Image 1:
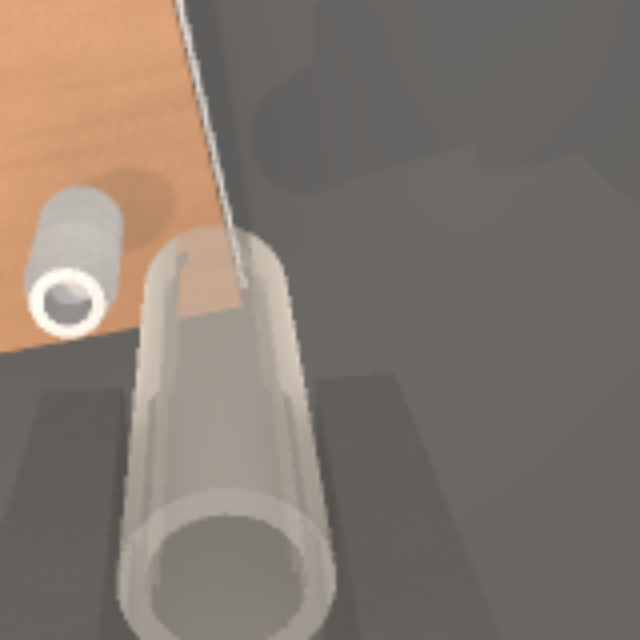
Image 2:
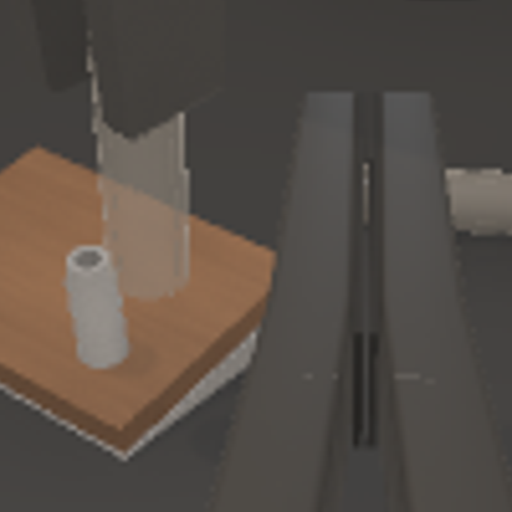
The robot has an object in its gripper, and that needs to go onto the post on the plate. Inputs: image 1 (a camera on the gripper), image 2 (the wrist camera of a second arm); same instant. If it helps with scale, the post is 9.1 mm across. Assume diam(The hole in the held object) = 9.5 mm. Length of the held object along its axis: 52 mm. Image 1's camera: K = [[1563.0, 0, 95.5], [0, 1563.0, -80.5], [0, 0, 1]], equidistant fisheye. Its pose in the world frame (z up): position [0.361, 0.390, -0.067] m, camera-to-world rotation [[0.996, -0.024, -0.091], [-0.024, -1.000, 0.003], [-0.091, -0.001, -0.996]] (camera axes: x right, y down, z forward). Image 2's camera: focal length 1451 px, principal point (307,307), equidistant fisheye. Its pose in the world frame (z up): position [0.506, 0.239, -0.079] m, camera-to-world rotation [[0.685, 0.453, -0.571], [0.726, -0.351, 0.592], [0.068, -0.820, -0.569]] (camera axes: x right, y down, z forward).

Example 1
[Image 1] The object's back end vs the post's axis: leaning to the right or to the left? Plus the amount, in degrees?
left, 0.5 deg
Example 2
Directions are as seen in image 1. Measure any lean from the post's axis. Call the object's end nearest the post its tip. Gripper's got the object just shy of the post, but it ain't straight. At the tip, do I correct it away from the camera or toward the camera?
Toward
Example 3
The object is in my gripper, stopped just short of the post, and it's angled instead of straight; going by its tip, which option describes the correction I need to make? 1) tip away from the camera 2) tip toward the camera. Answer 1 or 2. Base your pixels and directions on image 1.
2
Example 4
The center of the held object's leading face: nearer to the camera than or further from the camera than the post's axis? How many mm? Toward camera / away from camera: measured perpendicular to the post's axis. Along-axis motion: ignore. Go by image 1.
nearer, 3.7 mm
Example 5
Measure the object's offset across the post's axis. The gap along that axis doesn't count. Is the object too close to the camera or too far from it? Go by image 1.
Too close
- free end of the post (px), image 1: (67,303)
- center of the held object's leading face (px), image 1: (215,291)
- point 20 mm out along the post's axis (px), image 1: (49,399)
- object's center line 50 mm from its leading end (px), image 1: (226,564)
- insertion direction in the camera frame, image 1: [0.05, -0.16, 0.99]
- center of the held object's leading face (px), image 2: (149,274)
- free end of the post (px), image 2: (88,258)
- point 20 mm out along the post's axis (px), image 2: (72,160)
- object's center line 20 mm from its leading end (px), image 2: (142,168)
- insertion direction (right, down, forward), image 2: [0.03, 0.74, 0.68]
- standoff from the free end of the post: 3.6 mm
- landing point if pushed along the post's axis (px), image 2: (151,291)
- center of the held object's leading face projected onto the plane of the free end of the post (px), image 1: (214,276)
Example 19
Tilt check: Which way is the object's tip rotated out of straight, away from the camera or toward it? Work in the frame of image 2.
The tip is rotated 2.0° toward the camera.
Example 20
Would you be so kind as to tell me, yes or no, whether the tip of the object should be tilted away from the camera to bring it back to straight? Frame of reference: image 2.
Yes
